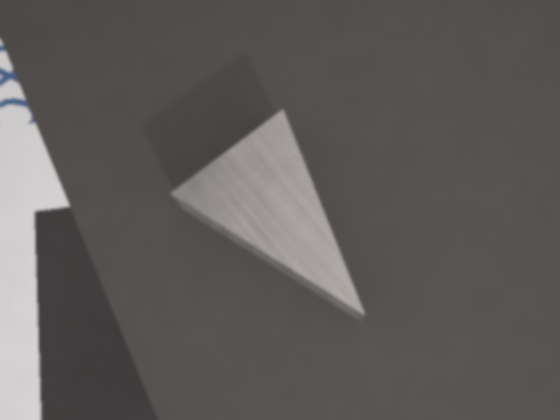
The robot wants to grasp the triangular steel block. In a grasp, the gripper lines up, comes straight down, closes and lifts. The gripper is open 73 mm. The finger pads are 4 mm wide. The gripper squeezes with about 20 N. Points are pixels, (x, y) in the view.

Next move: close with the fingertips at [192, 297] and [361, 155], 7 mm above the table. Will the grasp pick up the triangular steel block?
Yes
